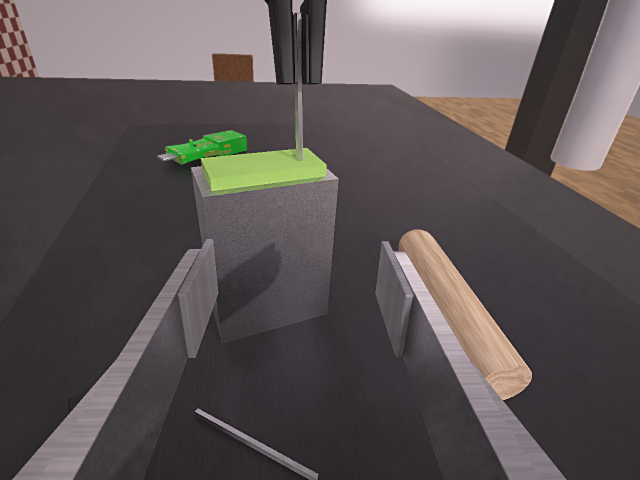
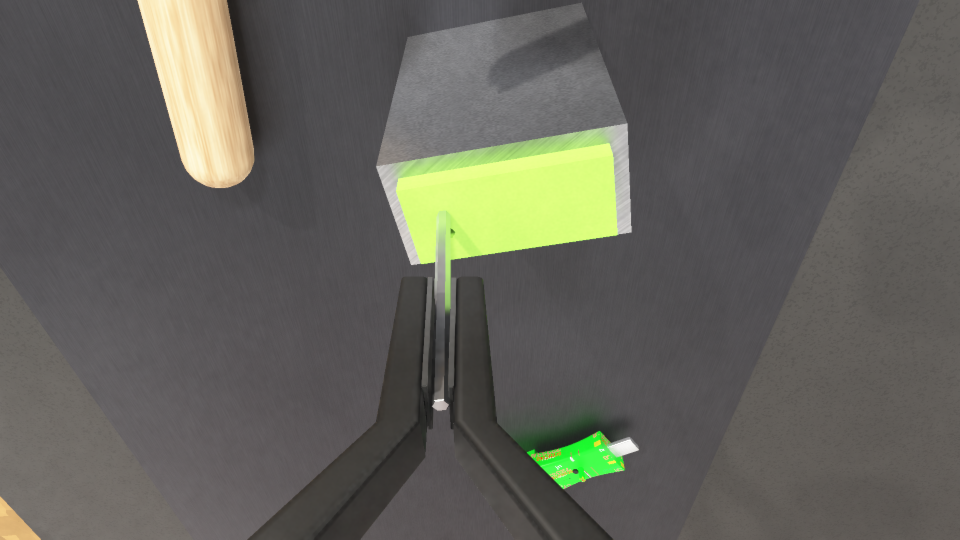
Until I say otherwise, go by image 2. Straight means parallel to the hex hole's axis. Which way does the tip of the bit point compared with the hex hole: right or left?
Left
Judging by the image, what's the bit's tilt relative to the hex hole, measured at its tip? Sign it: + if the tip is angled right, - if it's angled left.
-2°
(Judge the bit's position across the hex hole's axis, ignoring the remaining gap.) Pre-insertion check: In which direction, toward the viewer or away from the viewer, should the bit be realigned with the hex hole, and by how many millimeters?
Away from the viewer, 5.2 mm
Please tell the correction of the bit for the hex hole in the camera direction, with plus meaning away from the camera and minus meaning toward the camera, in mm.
+5.2 mm
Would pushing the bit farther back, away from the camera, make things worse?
No
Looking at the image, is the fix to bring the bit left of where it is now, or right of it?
The fix is to bring it right.
